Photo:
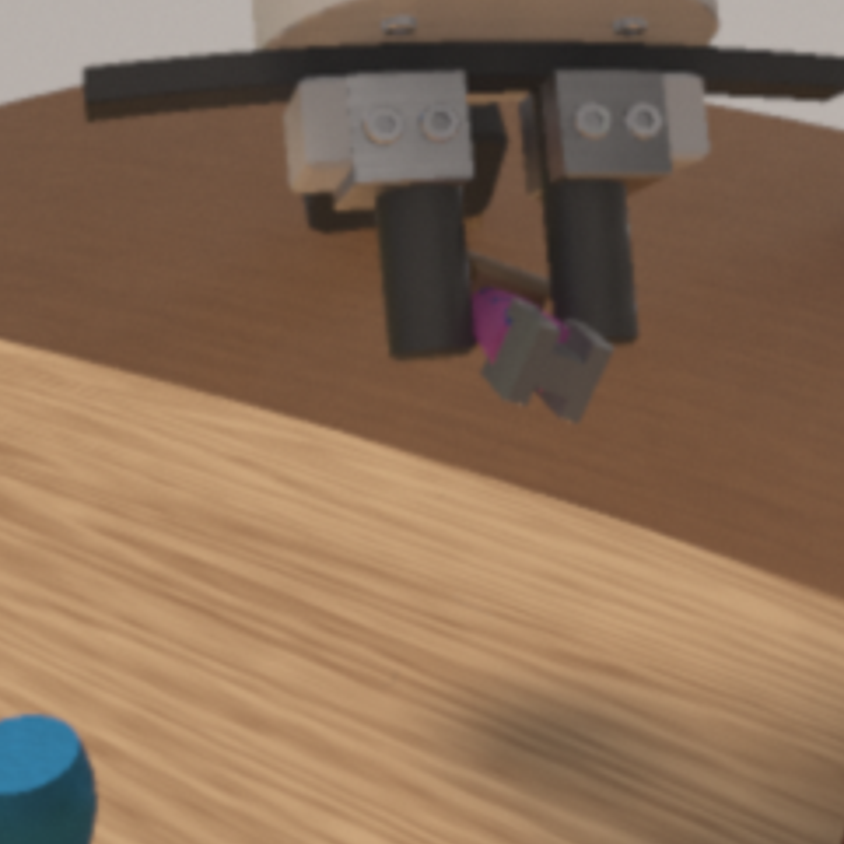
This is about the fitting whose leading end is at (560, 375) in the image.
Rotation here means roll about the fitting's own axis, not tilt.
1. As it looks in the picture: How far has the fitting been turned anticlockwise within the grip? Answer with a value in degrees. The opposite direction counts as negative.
-23

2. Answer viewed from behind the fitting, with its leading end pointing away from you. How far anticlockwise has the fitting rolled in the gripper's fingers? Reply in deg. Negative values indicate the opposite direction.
23

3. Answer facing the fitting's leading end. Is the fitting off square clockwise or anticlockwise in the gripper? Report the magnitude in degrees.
23° clockwise
